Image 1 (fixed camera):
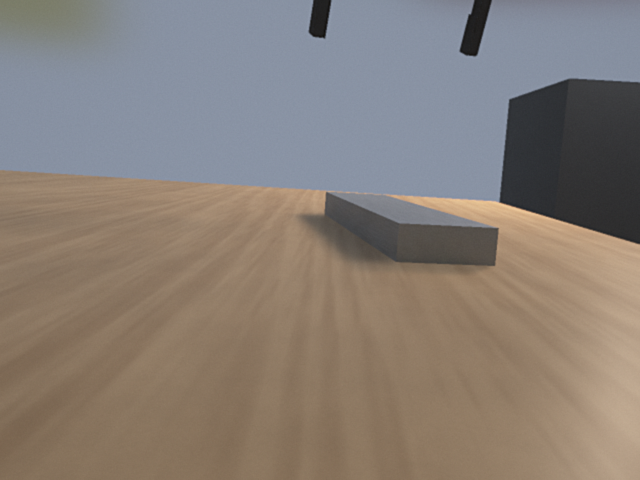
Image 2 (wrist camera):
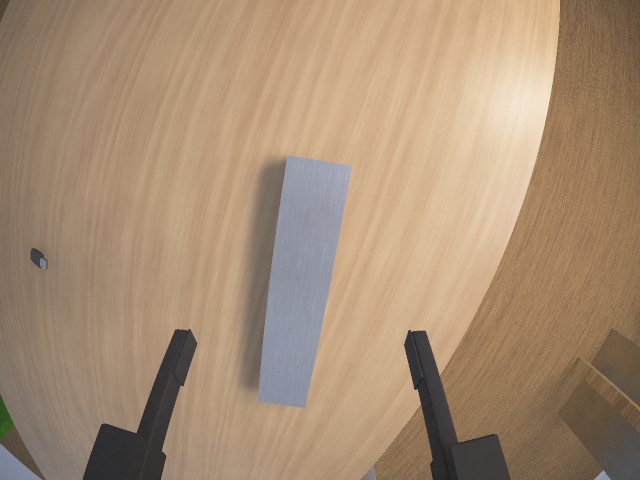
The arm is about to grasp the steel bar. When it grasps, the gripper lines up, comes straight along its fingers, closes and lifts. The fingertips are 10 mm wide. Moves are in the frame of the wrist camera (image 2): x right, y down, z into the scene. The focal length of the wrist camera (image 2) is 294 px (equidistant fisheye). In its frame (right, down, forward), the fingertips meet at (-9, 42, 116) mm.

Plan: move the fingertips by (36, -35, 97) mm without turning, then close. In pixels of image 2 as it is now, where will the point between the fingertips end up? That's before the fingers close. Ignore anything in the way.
(356, 249)

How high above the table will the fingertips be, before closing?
7 mm

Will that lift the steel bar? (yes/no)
no

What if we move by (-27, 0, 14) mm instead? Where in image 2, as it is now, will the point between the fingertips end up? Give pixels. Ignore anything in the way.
(241, 328)

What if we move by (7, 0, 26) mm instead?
(315, 324)
